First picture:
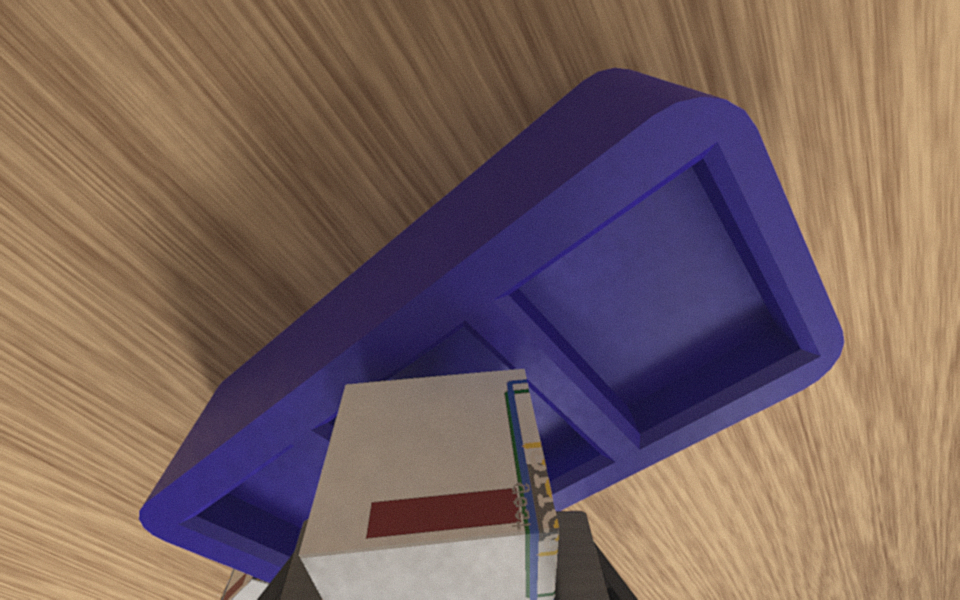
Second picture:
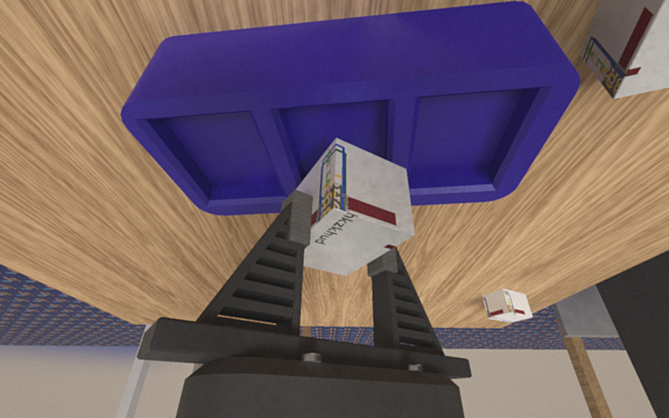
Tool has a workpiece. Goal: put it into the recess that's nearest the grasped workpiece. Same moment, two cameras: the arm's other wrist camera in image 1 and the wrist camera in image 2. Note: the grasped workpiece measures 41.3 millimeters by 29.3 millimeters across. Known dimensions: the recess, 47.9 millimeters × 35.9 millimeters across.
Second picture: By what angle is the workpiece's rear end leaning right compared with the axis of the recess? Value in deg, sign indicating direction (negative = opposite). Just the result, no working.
-0.8
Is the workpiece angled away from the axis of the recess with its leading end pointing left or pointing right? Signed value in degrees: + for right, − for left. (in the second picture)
0.8
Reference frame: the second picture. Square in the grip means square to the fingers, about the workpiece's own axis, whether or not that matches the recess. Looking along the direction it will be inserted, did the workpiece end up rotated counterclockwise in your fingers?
Yes
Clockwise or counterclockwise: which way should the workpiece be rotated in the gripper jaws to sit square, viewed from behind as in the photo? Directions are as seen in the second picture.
Clockwise
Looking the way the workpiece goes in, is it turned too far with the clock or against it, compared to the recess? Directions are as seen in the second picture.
With it
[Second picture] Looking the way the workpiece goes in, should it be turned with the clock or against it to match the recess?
Against it
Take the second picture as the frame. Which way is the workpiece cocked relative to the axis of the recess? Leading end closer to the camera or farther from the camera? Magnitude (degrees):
Farther, 0.2 deg
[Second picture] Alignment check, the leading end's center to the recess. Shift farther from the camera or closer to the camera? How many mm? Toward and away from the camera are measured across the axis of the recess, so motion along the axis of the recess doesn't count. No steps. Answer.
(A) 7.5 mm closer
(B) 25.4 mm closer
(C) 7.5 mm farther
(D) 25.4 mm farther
A
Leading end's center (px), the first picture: (448, 456)
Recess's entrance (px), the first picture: (473, 447)
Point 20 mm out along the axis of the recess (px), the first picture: (477, 542)
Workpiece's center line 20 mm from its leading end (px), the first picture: (448, 566)
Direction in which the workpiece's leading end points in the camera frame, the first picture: [-0.08, -0.54, 0.84]
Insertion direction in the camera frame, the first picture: [-0.07, -0.55, 0.83]
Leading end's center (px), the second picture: (342, 185)
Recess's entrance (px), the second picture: (340, 159)
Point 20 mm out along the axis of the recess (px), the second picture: (339, 202)
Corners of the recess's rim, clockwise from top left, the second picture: (277, 113), (389, 104), (385, 194), (306, 198)
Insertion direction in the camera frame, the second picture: [0.00, -0.84, 0.54]
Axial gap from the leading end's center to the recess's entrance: 6.5 mm
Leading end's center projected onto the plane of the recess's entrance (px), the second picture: (342, 172)
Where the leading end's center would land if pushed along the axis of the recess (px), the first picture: (448, 429)
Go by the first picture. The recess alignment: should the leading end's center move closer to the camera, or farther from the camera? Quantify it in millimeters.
Farther, 5.6 mm
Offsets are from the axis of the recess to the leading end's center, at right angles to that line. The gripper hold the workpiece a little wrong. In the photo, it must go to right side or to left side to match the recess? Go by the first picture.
Right side
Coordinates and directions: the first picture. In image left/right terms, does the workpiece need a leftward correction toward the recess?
No
